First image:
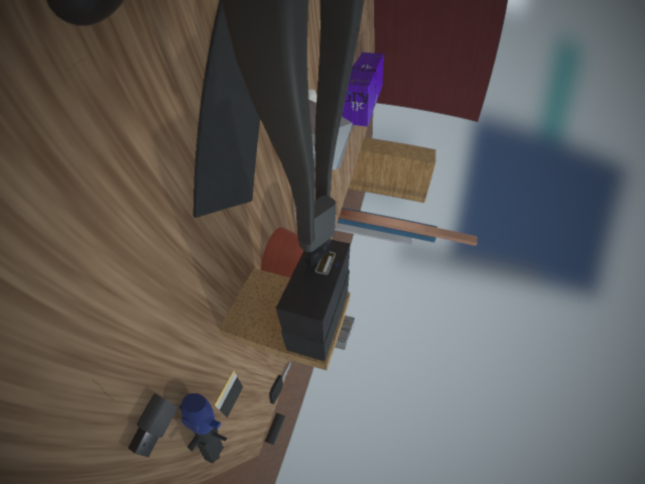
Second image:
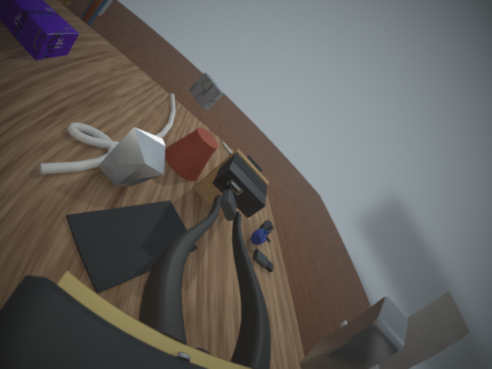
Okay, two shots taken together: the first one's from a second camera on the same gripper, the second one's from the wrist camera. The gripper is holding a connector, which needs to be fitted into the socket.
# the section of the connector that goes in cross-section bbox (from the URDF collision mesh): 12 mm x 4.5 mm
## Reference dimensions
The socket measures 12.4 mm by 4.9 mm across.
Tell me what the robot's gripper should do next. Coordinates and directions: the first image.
Swing the connector's tail end 5 deg further from the camera, pivoting on its tip. Roll it 27 deg anticlockwise, as seen from its tail end. Shift the connector 3.8 mm to the right and 1.5 mm nearer to the camera. Then slide it straight in.
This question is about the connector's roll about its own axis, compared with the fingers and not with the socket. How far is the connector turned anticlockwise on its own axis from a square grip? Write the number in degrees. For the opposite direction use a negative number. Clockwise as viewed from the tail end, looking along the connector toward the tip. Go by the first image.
-27
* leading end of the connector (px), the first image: (316, 256)
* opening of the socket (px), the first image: (325, 262)
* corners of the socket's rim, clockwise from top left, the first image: (324, 251), (334, 253), (326, 274), (316, 271)
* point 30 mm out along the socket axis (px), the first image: (324, 209)
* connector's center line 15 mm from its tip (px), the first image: (317, 234)
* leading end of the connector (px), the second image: (230, 191)
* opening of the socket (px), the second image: (234, 187)
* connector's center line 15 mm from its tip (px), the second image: (229, 200)
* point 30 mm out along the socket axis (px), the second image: (228, 206)
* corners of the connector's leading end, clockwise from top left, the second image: (225, 185), (231, 184), (235, 197), (230, 198)
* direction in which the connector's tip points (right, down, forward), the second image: [0.00, -0.43, 0.90]
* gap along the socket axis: 2.2 mm
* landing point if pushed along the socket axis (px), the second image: (231, 190)
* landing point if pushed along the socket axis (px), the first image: (317, 260)
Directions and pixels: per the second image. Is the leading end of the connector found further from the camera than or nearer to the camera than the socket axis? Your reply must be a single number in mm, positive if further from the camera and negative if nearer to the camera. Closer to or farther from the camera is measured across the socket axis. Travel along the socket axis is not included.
3.4
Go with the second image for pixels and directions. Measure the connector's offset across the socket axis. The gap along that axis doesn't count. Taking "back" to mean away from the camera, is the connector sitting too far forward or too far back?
too far back
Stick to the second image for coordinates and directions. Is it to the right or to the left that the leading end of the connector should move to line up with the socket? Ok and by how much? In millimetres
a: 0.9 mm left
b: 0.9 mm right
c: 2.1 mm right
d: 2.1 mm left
c
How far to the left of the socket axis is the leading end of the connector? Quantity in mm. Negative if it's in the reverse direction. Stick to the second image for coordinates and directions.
2.1
